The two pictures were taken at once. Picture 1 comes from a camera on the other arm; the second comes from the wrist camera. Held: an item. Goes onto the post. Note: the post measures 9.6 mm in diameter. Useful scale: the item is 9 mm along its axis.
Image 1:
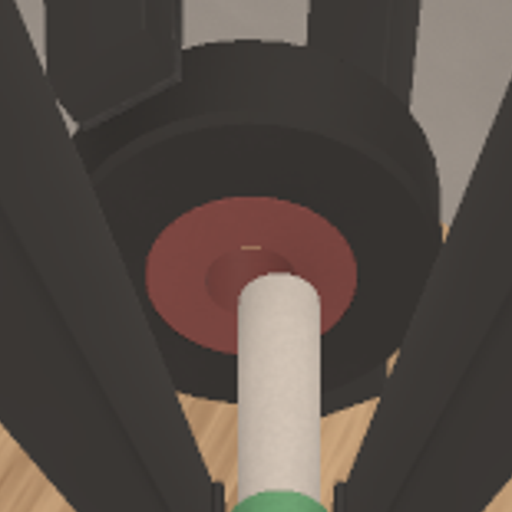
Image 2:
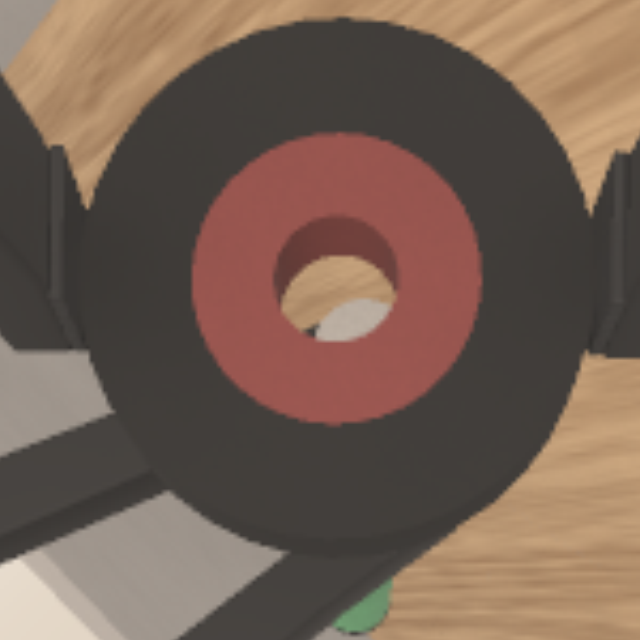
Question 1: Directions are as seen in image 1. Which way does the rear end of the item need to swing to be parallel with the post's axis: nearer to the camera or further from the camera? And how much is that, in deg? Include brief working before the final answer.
Leading end at (251, 282)
10 mm back along its center line: (250, 209)
If it were straight, that would be at (251, 211)
The difference has a component of 1.9 px nearer to the camera
At about 6.92 px/mm, that's 1.9 / 6.92 = 0.3 mm
Its rear end leans asin(0.3 / 10) = 2° that way, so its leading end points further from the camera
Answer: Further, 2 degrees

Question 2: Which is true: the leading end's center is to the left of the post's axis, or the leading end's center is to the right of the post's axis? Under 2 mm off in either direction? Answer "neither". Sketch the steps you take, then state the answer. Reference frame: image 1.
Leading end at (251, 282), post at (279, 305)
Gap along the axis ≈ 2.4 mm
Pushed straight on, it lands at (251, 299)
Its miss has a component of 28.0 px to the left
Scale that way ≈ 8.49 px/mm
Offset = 28.0 / 8.49 = 3.3 mm
Answer: Left

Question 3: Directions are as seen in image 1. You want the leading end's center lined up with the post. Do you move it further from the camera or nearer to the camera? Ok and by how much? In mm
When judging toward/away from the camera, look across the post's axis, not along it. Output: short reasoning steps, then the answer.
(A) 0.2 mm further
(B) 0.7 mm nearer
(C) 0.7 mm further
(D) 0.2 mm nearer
Image 1: leading end at (251, 282), post at (279, 305)
Image 2: leading end at (339, 314), post at (364, 350)
Let g be the gap along the axis, d the offset away from image 1's camera, and s the offset to the right in image 1
s ≈ -3.3 mm
In image 1 it looks 2.3 mm out along the axis: 0.75 g - 0.66 d - 0.01 s = 2.3
In image 2 it looks -2.3 mm across the axis (right is positive): 0.86 d + 0.51 s = -2.3
Solving: g = 2.4 mm, d = -0.7 mm
Answer: C

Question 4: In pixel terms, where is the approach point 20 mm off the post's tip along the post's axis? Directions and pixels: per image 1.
(279, 164)

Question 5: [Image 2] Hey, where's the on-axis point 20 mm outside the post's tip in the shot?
(366, 273)

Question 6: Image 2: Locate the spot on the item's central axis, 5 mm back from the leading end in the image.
(337, 296)

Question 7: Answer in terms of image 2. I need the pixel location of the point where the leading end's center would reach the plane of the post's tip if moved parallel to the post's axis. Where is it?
(339, 323)

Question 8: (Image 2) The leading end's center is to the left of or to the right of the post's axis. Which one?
Left
